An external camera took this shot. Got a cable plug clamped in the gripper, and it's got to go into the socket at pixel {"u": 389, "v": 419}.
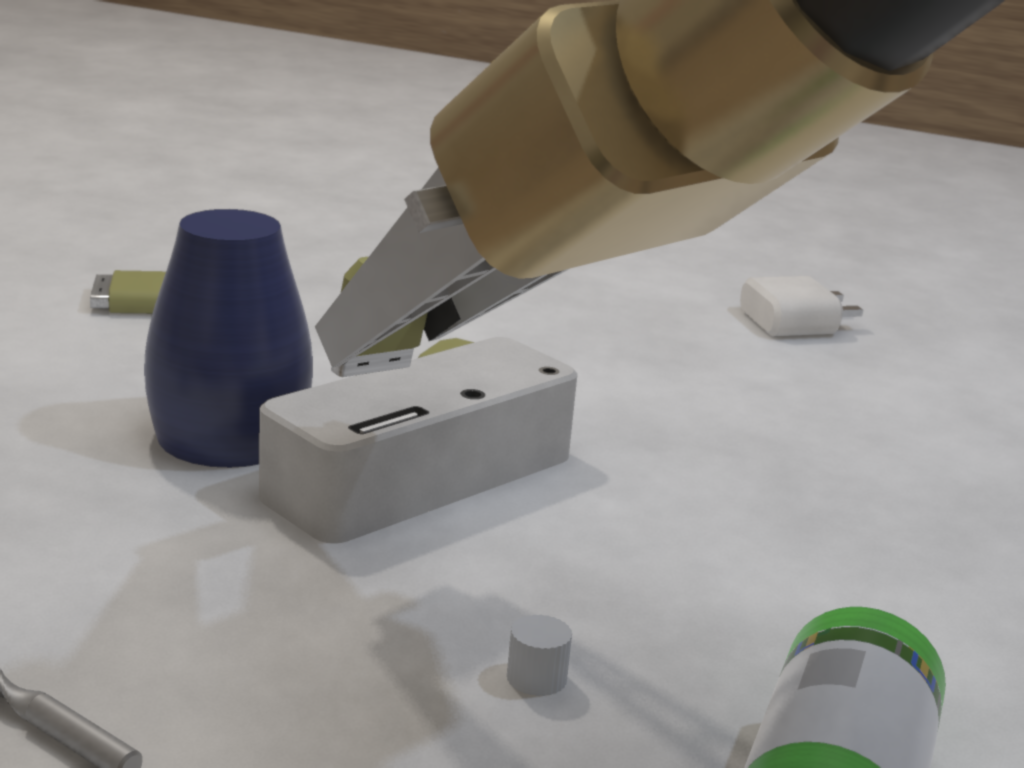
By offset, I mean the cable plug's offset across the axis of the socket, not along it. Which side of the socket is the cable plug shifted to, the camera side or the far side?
The camera side, 22.0 mm.
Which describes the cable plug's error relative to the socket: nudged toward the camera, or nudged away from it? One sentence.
It's nudged toward the camera.
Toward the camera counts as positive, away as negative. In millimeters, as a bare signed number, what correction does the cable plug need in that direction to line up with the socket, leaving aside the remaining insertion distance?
-22.0
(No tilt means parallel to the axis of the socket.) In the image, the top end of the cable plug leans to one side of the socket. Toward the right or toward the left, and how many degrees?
Toward the right, 8°
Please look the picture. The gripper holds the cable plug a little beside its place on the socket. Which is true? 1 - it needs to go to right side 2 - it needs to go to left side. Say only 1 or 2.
1
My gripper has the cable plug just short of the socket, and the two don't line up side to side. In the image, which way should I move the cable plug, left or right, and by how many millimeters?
Right, 7.6 mm
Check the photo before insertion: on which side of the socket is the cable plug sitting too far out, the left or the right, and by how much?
The left, 7.6 mm
